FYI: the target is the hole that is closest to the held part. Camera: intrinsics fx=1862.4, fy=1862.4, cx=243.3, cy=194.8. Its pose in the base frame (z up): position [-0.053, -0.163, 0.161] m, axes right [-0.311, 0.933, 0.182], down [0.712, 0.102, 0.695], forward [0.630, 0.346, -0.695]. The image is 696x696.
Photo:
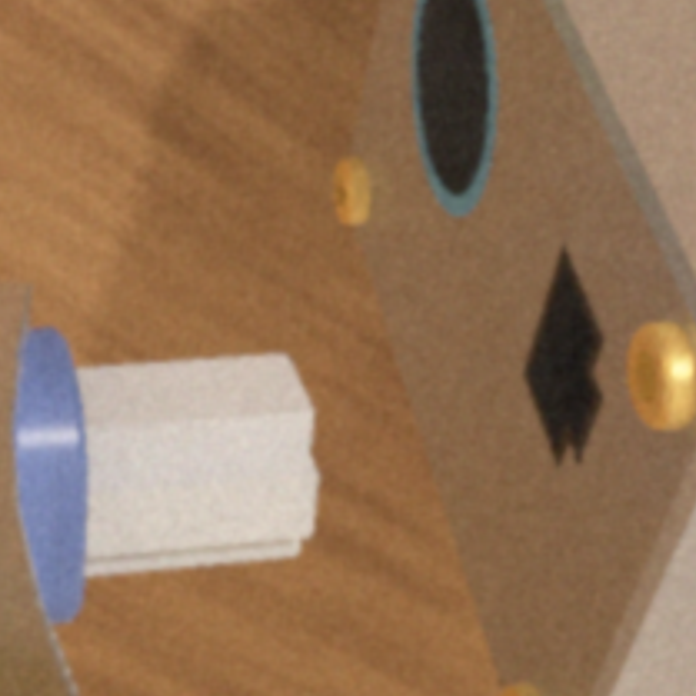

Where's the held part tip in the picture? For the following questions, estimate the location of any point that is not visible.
[294, 454]
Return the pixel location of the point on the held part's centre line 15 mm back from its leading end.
[69, 473]
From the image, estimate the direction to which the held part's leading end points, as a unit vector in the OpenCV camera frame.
[0.97, -0.05, 0.24]
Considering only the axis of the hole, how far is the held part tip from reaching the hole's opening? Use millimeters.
20.5 mm
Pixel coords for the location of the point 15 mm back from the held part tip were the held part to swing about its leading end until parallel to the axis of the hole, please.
[68, 473]
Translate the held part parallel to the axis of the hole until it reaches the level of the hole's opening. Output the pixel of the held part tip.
[586, 429]
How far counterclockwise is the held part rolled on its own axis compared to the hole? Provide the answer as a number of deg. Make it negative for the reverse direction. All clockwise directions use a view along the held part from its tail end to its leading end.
+16
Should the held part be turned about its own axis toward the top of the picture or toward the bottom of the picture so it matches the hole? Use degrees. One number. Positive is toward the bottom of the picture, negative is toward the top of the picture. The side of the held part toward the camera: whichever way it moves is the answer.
+16
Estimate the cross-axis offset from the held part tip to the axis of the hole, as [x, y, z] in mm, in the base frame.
[-0.5, -0.1, -6.0]
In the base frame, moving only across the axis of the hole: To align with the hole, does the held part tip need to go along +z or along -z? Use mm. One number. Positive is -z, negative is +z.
+6.0
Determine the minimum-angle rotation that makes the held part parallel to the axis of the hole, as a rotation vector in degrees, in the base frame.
[1, 0, 2]
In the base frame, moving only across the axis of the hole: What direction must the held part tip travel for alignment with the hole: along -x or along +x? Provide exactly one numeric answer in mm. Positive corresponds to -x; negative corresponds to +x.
+0.5
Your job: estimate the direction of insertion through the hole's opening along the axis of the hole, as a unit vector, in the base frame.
[-0.22, 0.98, 0.00]
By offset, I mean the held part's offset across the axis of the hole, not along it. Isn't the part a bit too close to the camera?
Yes
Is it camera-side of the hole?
Yes.
